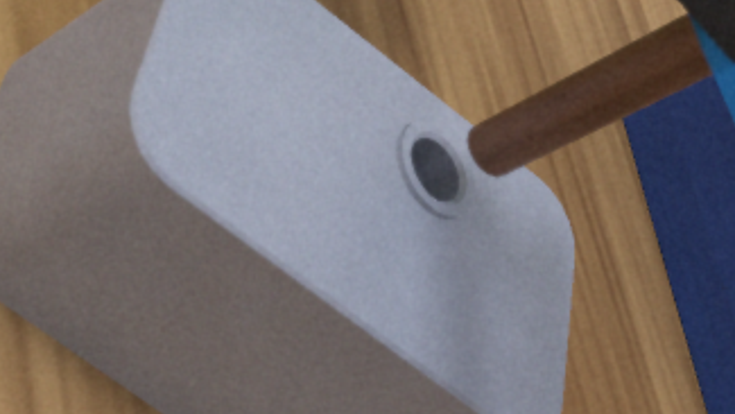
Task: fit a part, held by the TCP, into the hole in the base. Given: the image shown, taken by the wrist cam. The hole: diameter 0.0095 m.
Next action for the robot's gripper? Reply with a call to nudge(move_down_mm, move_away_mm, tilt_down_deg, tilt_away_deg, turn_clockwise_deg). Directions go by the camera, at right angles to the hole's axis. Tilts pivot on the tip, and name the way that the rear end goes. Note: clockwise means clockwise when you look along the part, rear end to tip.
nudge(-0.6, -0.2, 2, 6, 0)
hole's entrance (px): (439,167)
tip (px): (489,150)
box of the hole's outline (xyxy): [414, 135, 463, 200]
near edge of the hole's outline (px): (420,176)
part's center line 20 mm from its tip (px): (598,95)
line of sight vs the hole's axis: 53 deg
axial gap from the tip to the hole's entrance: 8.8 mm
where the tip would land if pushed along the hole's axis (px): (441,171)
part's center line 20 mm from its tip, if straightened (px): (609,96)
